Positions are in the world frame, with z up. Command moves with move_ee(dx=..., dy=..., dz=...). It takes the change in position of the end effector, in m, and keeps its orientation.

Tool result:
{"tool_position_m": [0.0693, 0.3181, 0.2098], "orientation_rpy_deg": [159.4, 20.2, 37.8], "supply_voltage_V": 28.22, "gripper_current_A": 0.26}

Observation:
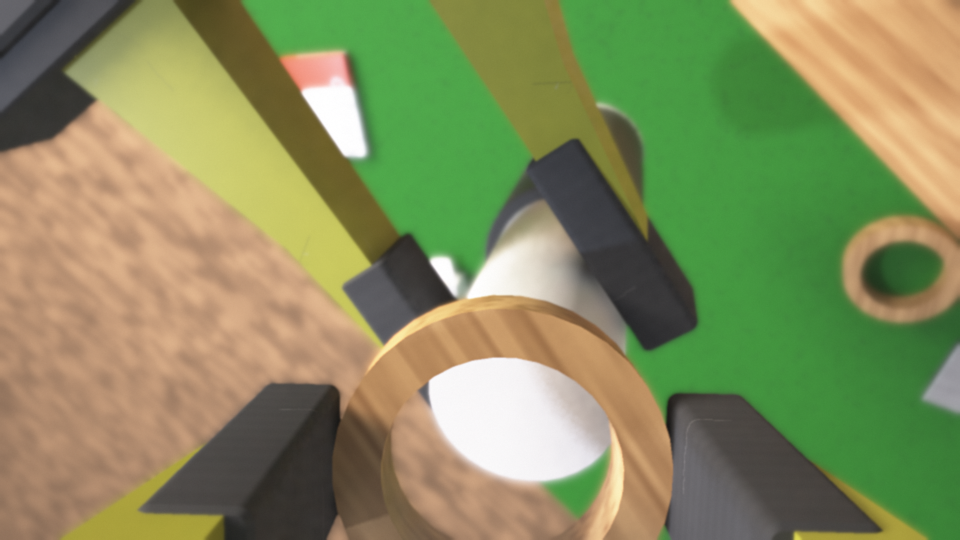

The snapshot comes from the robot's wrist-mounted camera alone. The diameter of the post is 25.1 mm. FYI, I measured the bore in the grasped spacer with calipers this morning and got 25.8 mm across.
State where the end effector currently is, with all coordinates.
[0.0693, 0.3181, 0.2098]
